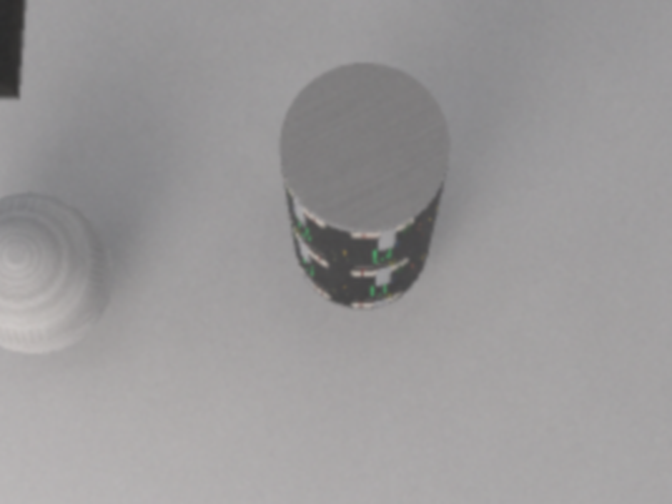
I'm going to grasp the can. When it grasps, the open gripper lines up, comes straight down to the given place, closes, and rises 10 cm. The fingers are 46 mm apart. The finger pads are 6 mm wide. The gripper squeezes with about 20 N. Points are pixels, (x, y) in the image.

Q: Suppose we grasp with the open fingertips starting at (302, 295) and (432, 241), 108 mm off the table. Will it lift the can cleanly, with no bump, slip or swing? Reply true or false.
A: false
